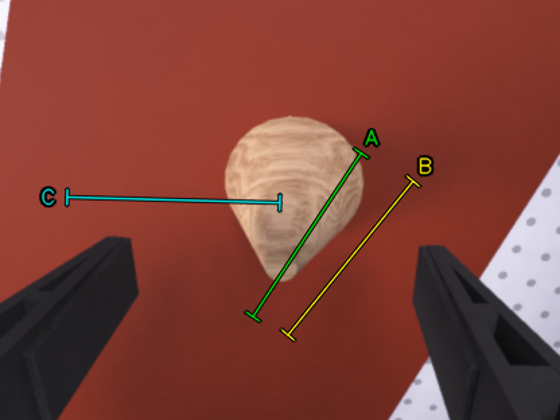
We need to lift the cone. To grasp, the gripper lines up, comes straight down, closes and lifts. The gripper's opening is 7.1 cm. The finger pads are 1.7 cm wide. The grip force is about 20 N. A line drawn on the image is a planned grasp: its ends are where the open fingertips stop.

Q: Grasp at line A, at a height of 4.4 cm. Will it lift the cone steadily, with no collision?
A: Yes.
